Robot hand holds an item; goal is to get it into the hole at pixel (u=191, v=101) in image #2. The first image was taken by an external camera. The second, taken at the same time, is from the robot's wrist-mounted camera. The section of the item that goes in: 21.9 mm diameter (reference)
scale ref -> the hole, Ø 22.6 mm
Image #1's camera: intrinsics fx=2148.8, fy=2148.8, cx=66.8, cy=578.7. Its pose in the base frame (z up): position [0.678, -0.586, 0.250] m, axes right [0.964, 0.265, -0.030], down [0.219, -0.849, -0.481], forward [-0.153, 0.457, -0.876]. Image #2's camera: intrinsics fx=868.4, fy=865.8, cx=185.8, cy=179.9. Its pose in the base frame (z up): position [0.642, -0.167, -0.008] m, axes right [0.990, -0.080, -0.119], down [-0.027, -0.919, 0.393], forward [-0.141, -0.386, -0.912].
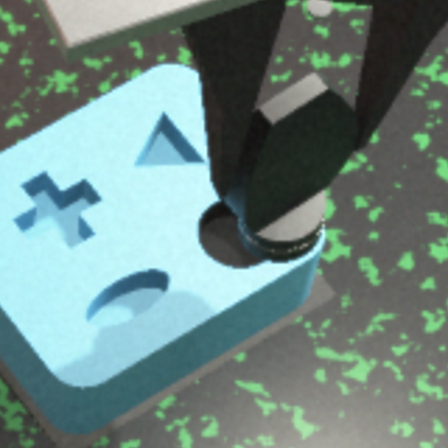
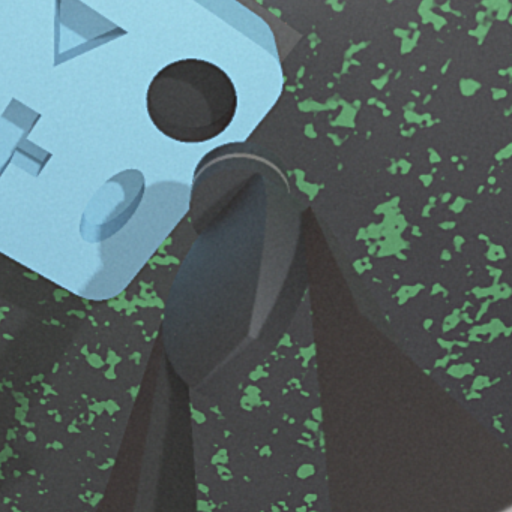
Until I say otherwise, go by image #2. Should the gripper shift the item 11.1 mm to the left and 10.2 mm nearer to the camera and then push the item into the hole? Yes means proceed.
No. Swing the item's back end 4° to the right and 5° nearer to the camera, pivoting on its tip. Then make that move, and guide it straight in.
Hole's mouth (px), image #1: (238, 232)
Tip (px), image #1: (279, 227)
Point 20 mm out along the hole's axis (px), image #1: (247, 191)
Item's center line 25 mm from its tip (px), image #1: (284, 177)
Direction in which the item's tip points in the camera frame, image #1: [0.04, 0.34, 0.94]
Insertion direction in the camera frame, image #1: [-0.04, 0.39, 0.92]
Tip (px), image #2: (240, 181)
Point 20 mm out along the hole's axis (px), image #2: (190, 135)
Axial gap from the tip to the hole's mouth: 23.7 mm
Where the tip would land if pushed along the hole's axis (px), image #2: (237, 137)
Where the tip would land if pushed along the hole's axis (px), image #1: (267, 275)
